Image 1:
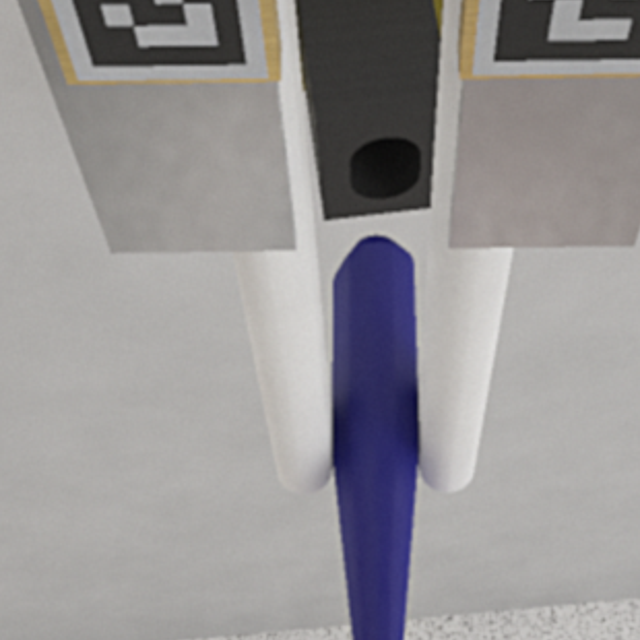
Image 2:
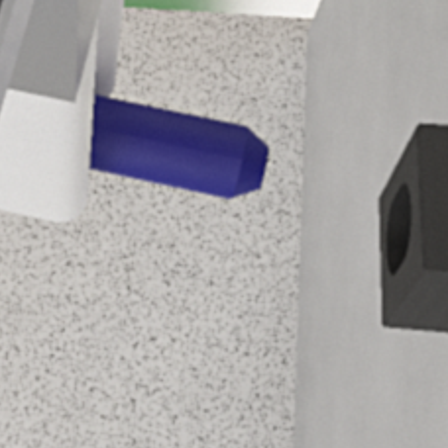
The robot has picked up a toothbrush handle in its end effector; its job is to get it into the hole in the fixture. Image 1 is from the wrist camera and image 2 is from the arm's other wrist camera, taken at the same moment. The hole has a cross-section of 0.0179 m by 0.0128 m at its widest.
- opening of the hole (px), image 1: [385, 169]
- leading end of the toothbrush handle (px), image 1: [372, 252]
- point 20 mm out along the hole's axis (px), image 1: [401, 265]
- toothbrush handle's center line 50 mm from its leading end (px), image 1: [376, 539]
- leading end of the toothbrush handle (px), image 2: [263, 168]
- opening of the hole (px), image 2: [398, 229]
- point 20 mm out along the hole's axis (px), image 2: [268, 219]
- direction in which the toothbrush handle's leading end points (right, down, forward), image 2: [0.97, 0.21, -0.11]
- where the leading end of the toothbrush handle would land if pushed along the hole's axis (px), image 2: [408, 178]
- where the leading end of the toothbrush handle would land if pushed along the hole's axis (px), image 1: [355, 144]
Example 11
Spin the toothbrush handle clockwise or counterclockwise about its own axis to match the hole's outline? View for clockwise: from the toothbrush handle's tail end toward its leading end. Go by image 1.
counterclockwise
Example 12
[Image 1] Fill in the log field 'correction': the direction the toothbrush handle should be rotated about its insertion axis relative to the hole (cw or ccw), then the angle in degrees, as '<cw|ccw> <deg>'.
ccw 21.3
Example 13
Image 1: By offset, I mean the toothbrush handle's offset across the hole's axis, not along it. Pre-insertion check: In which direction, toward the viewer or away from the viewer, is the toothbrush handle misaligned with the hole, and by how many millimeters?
Toward the viewer, 8.4 mm
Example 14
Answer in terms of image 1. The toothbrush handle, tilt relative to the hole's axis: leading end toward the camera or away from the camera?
away
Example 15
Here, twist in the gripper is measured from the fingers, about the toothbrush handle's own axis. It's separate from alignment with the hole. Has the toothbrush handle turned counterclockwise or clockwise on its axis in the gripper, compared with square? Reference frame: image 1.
clockwise
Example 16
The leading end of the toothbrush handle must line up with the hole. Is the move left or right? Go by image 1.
right
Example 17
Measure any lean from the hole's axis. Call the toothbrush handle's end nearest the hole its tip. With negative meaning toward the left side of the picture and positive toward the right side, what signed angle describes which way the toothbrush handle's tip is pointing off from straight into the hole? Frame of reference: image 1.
+6.7°
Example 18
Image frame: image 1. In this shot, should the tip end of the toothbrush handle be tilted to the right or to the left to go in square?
It should be tilted to the left.
